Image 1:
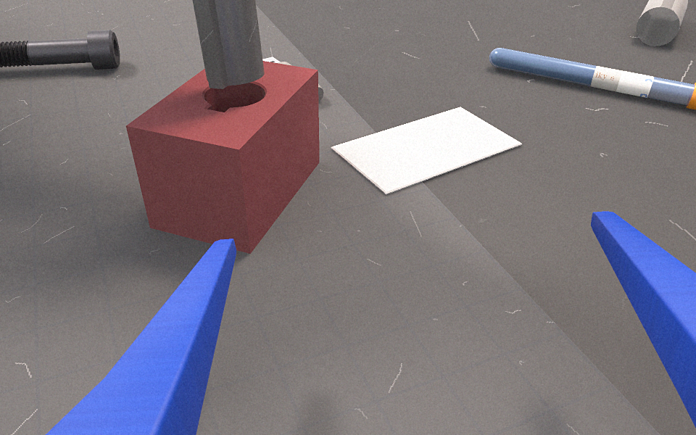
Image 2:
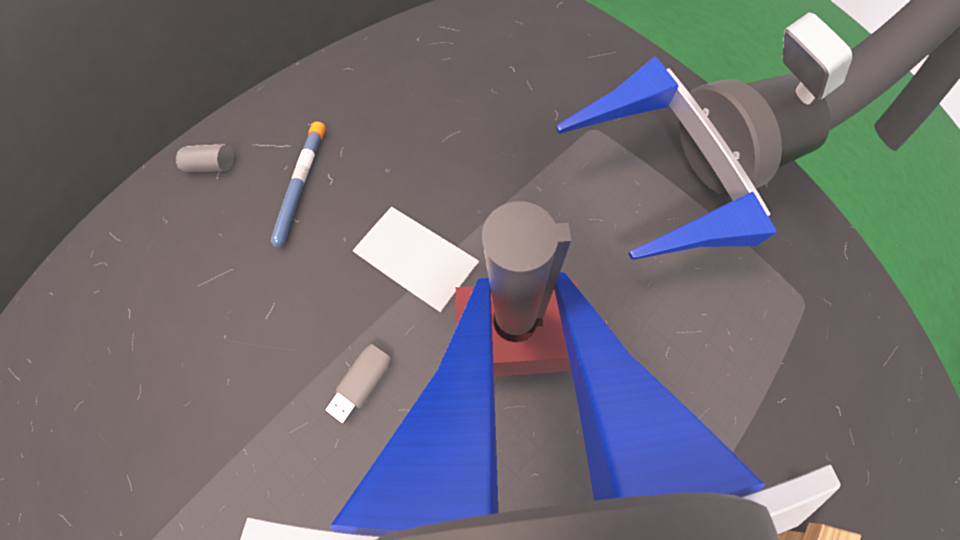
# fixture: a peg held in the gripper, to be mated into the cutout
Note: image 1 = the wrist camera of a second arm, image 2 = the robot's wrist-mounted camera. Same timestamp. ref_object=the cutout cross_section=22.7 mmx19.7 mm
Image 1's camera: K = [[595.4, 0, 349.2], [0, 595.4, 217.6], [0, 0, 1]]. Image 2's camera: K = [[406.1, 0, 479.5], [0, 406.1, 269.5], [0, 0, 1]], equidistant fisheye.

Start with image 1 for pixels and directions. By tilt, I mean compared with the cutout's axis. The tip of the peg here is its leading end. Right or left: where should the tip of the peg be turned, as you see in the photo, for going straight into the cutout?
left
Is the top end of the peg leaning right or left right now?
Left
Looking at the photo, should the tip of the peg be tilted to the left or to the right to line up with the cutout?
To the left.
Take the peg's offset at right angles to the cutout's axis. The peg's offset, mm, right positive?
0.9 mm
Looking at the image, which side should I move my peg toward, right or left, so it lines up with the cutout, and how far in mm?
Left, 0.9 mm
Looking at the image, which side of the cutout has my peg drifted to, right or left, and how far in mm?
Right, 0.9 mm
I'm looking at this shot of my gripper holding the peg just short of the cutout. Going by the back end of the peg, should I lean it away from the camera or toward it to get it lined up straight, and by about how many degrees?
Toward the camera, 6°
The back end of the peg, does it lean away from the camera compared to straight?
Yes
